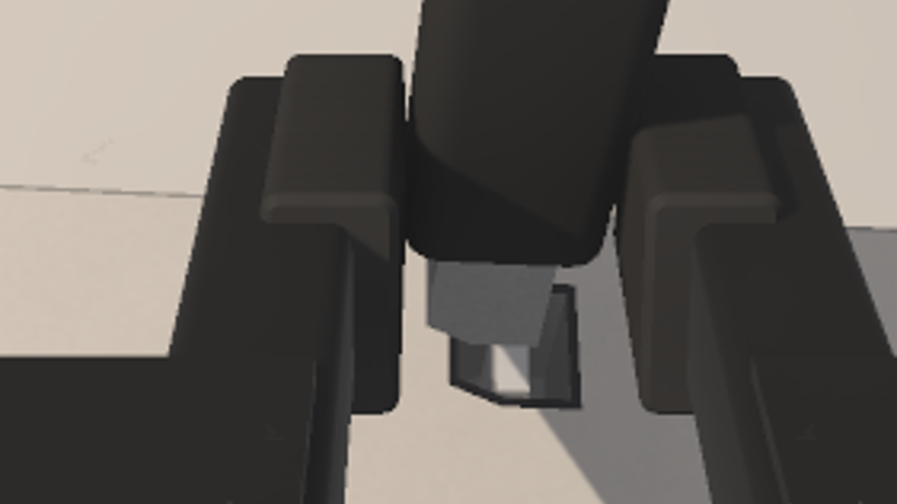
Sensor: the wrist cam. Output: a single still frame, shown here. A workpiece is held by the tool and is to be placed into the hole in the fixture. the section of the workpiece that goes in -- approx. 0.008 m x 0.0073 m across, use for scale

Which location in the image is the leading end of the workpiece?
(480, 293)
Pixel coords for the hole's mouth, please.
(513, 343)
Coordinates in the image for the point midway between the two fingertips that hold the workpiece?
(510, 150)
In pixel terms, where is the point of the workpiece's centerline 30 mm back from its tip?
(537, 13)
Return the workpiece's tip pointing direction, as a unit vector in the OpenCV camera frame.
[-0.09, 0.65, 0.75]
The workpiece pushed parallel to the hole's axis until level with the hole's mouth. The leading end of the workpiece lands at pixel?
(471, 339)
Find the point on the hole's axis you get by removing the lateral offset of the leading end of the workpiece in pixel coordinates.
(523, 298)
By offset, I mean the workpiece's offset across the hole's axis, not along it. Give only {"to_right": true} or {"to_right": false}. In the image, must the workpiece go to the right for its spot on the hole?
{"to_right": true}
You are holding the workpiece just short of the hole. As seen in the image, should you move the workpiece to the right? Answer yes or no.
Yes
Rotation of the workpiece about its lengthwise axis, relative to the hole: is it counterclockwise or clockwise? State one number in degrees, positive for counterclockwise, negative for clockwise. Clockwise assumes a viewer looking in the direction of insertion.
0
